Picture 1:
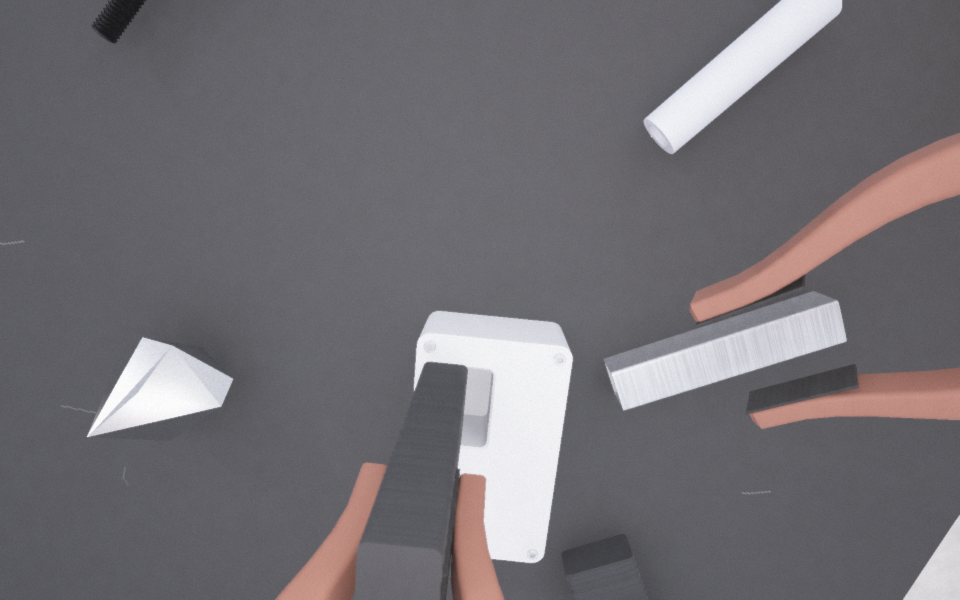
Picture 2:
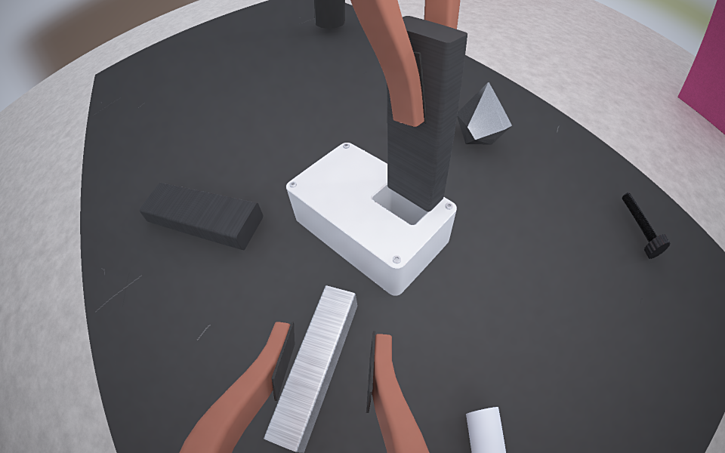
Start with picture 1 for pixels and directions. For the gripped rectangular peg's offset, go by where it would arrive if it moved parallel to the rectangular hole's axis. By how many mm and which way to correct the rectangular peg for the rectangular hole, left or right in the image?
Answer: 11 mm right

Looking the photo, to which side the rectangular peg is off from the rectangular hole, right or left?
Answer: Left

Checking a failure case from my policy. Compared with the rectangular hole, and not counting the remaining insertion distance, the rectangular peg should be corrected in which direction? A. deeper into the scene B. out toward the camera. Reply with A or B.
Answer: A

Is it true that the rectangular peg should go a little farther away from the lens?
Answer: Yes
